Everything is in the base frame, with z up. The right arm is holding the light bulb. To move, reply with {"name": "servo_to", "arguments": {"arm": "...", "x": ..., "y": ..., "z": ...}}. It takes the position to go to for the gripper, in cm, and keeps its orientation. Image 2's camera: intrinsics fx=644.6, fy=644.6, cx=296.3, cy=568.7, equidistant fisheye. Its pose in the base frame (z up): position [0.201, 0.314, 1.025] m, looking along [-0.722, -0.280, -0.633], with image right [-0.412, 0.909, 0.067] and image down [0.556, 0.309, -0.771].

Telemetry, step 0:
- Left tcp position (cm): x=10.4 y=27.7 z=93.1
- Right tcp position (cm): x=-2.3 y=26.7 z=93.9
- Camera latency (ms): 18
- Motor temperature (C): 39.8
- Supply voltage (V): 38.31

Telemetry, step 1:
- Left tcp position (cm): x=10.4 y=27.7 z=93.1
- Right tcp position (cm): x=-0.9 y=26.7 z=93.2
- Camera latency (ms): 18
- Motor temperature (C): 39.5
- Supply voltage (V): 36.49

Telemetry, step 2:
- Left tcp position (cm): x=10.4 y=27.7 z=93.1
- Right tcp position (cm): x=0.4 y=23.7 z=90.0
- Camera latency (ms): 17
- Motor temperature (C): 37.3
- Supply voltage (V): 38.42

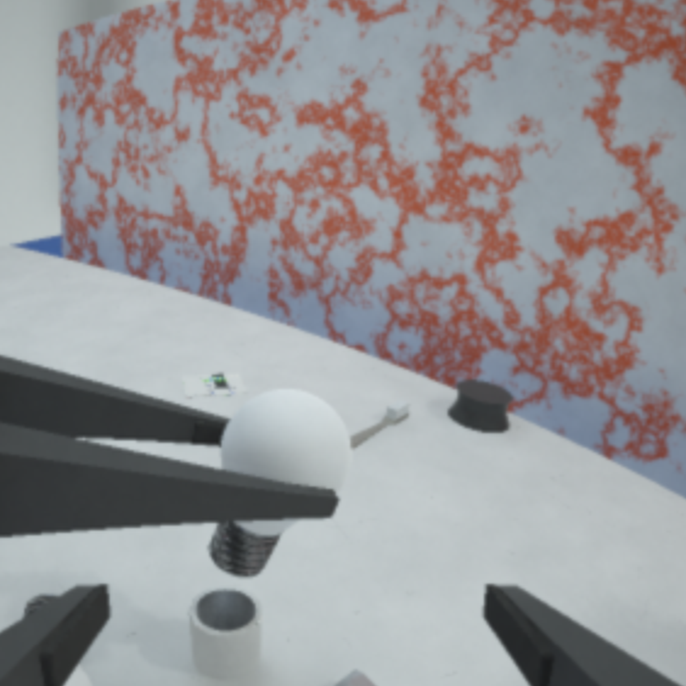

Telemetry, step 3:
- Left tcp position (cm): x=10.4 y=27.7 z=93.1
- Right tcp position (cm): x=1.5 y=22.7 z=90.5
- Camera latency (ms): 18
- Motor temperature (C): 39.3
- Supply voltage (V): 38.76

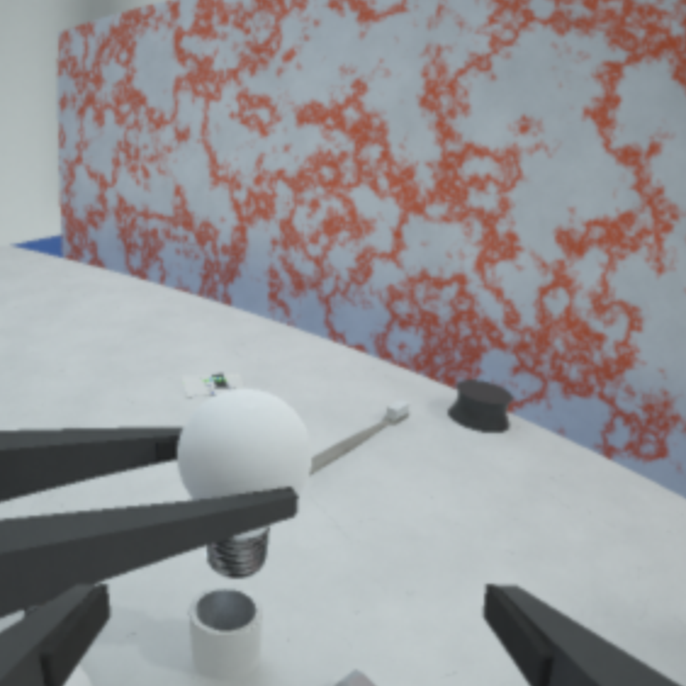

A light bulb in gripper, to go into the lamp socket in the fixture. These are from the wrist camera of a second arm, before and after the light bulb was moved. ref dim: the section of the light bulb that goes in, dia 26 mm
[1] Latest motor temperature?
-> 39.3 C
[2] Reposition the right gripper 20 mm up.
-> {"name": "servo_to", "arguments": {"arm": "right", "x": 1.5, "y": 22.7, "z": 92.5}}
